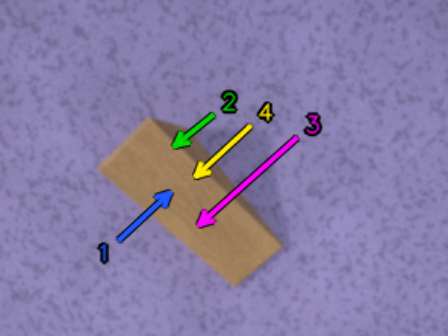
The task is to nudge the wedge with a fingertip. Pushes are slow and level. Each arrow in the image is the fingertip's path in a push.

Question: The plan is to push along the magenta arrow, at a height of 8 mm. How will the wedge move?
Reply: It slides, and turns clockwise by about 45° (seen from above).
